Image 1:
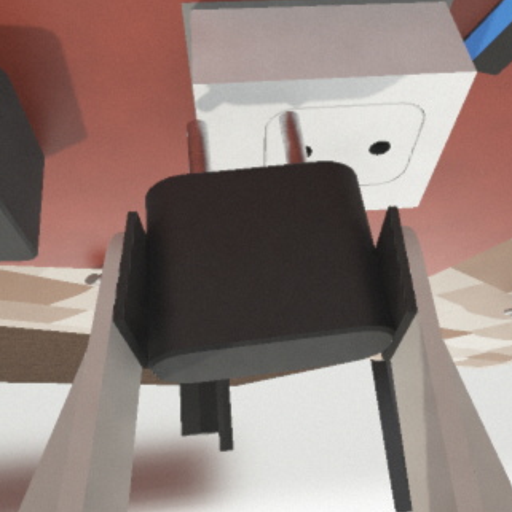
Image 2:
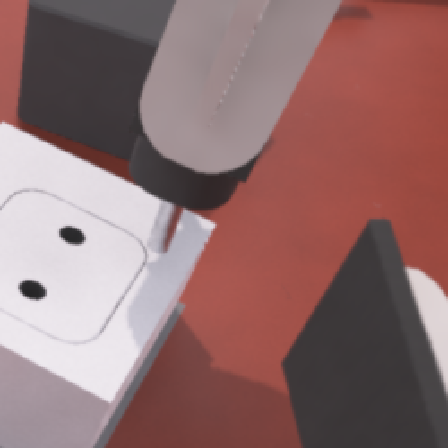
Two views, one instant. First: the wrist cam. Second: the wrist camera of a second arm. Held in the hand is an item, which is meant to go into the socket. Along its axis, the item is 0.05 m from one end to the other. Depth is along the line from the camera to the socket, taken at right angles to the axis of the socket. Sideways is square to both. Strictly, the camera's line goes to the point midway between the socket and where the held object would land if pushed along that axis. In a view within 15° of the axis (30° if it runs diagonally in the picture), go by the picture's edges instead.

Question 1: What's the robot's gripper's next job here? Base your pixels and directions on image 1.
Tilt the item's back end 4° toward the camera, pivoting on its tip. Shift the item 20 mm right and 19 mm away from the camera. Then slide it straight in.
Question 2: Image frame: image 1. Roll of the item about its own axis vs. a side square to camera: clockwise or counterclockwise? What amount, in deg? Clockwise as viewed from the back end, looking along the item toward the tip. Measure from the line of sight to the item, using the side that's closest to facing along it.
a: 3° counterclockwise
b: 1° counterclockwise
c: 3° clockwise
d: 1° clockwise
c
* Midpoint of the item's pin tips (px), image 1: (243, 120)
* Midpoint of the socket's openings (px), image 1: (340, 150)
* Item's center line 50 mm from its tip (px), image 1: (274, 356)
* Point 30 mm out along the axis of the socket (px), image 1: (365, 259)
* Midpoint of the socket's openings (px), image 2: (52, 261)
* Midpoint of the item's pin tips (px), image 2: (172, 220)
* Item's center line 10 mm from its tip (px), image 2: (186, 181)
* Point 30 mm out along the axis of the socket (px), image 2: (100, 136)
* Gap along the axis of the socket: 3 mm
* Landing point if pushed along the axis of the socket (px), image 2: (166, 232)
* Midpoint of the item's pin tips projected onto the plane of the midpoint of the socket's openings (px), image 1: (242, 109)
